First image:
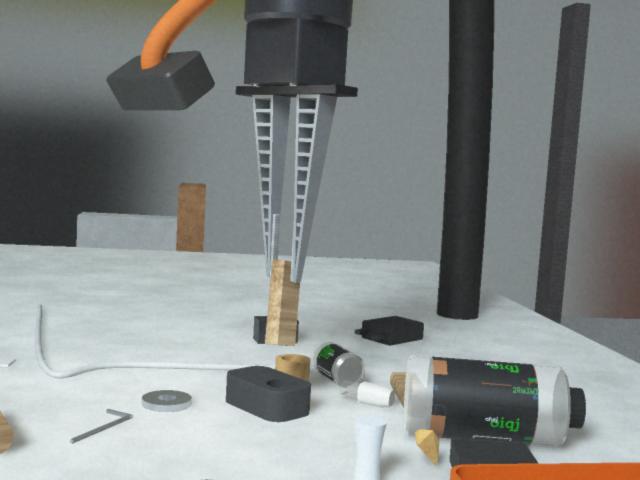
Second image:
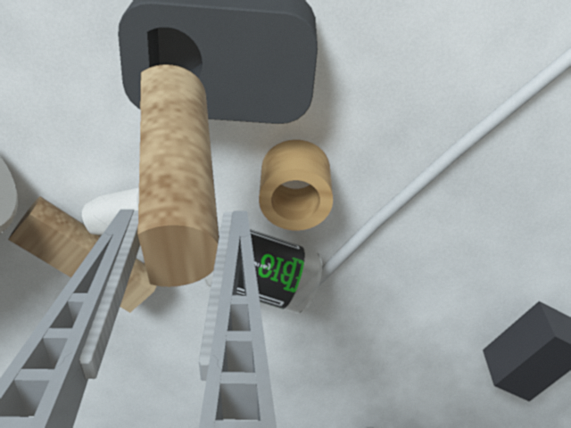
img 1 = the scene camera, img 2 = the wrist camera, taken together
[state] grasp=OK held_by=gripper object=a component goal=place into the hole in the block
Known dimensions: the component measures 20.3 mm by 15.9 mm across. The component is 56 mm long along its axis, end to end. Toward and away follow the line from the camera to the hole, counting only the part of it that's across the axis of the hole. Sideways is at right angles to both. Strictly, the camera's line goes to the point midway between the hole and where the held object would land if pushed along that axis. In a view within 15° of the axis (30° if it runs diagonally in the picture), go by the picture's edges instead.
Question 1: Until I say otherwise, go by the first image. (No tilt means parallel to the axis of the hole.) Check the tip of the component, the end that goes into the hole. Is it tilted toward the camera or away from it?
Toward the camera

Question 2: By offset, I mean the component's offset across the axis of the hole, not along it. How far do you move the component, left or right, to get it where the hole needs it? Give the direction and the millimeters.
2.7 mm right

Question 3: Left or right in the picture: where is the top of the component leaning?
Right

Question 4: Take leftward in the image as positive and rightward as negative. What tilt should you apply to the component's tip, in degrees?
-2°

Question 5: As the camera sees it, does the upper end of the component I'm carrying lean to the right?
Yes

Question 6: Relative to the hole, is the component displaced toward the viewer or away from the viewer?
Away from the viewer

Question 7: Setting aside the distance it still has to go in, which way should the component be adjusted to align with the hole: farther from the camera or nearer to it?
Nearer

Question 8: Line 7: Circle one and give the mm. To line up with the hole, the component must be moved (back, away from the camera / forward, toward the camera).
Forward, toward the camera, 3.1 mm
